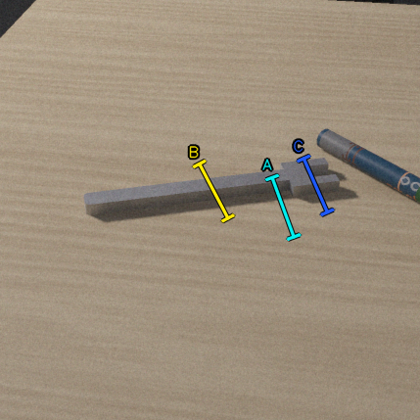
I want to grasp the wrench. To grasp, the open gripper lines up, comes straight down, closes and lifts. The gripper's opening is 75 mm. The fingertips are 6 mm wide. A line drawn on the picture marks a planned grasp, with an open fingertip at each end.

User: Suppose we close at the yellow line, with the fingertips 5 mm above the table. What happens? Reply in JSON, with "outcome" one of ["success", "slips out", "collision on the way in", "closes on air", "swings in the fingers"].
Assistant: {"outcome": "success"}
